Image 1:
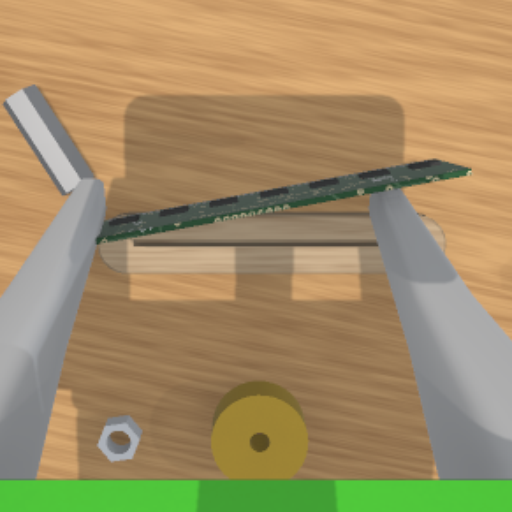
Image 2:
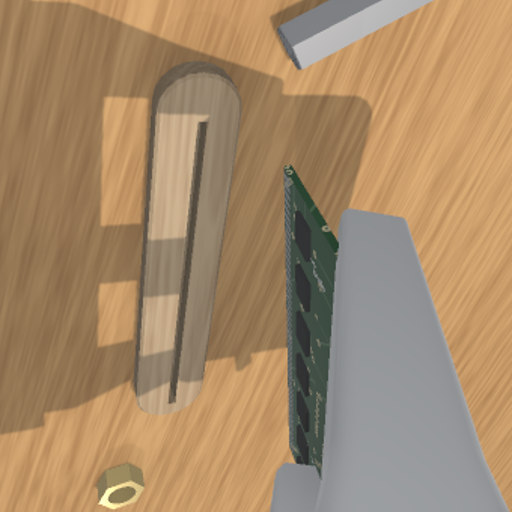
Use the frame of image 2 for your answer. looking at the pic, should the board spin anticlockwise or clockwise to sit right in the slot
clockwise
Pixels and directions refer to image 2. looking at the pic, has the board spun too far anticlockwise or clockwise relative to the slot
anticlockwise
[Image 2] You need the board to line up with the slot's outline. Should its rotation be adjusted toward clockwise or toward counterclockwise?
It should be adjusted toward clockwise.
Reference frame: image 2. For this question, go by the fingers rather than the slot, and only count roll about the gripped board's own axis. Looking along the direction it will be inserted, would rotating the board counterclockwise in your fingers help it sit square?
No
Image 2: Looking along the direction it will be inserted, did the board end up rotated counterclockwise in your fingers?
Yes
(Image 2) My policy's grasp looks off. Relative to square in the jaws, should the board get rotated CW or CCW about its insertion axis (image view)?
CW
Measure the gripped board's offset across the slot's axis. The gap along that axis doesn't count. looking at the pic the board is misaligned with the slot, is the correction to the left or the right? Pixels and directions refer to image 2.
to the left
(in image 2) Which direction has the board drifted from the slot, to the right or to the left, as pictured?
It has drifted to the right.
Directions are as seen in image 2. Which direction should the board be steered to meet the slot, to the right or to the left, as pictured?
It should be steered to the left.
